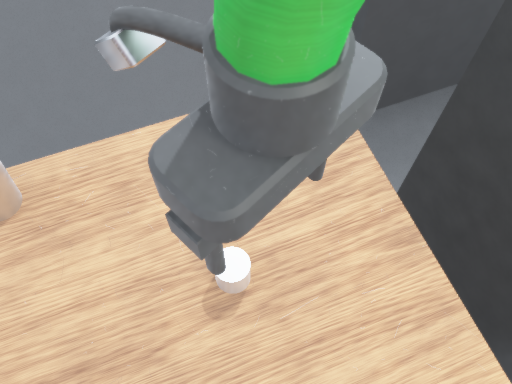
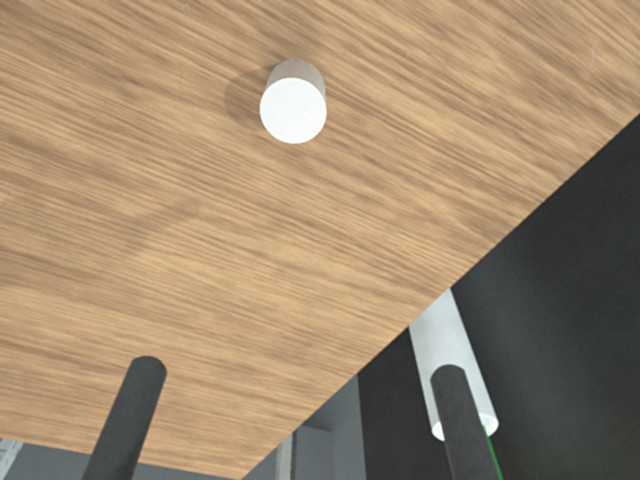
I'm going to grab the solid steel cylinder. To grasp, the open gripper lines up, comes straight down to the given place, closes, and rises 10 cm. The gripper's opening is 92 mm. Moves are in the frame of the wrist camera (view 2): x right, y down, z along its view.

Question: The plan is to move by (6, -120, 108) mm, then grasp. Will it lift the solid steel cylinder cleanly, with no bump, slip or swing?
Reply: No.

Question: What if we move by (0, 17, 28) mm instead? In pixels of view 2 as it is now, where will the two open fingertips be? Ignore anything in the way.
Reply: (194, 383) and (410, 388)

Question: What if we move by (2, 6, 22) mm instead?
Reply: (194, 362) and (419, 368)

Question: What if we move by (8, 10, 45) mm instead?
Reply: (223, 354) and (418, 360)

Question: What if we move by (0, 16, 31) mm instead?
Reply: (196, 378) and (409, 384)
